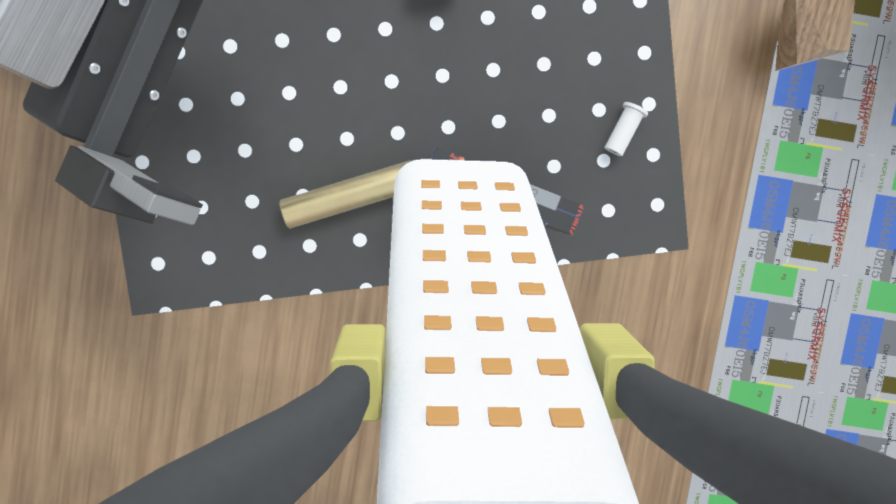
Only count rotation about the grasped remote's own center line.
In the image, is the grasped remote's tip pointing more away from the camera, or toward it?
Away
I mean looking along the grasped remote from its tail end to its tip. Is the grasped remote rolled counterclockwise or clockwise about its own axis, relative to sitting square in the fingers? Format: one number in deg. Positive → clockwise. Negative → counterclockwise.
2
